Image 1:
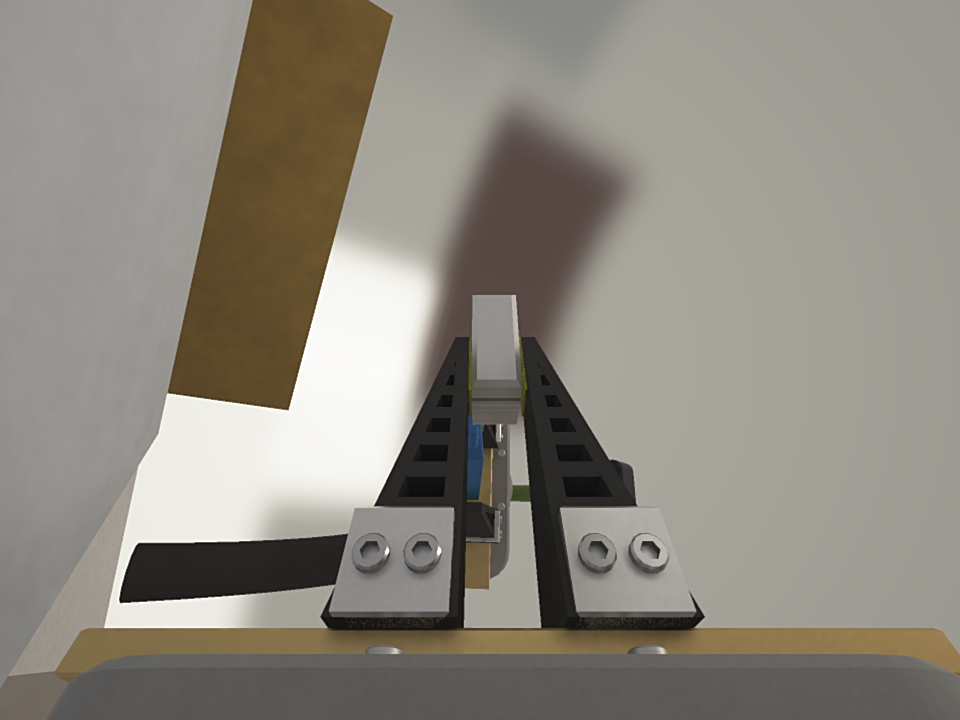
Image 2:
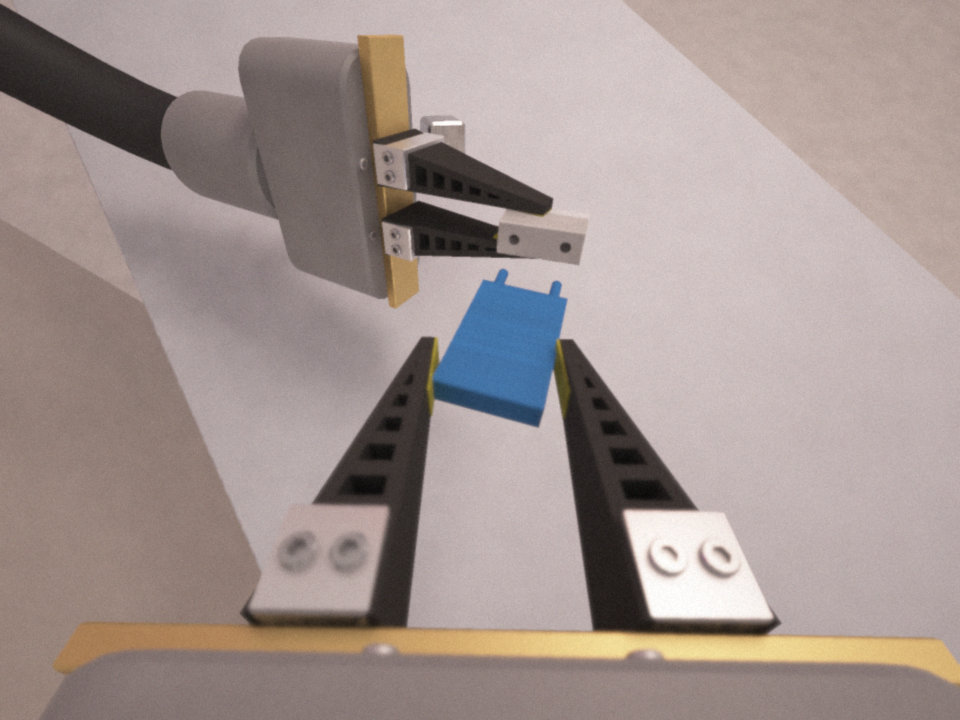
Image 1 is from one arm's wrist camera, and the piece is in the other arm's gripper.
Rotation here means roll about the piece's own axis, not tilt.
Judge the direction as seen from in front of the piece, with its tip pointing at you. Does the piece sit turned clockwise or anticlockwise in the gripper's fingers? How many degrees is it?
5° anticlockwise
